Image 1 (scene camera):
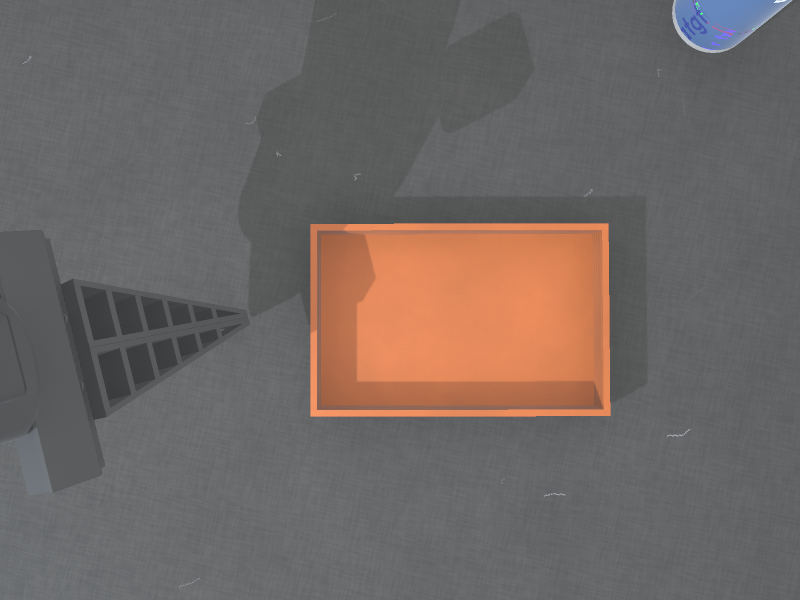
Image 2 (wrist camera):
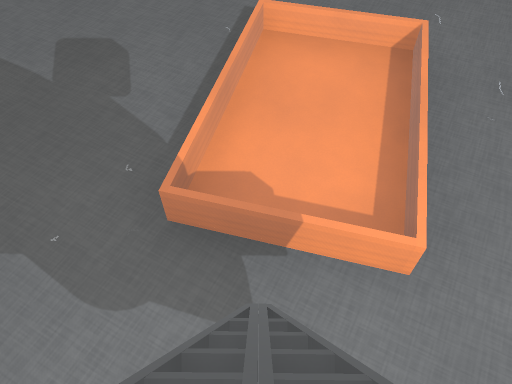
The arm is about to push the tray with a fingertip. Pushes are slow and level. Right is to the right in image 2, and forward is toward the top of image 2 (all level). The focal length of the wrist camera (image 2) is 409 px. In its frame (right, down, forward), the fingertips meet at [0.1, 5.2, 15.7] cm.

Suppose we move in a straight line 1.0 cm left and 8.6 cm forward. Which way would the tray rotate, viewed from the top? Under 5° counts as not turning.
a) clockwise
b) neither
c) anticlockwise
a

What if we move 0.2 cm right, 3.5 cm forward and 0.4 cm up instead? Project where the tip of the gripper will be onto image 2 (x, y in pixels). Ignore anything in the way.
[263, 242]

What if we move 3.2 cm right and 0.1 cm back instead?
[342, 329]
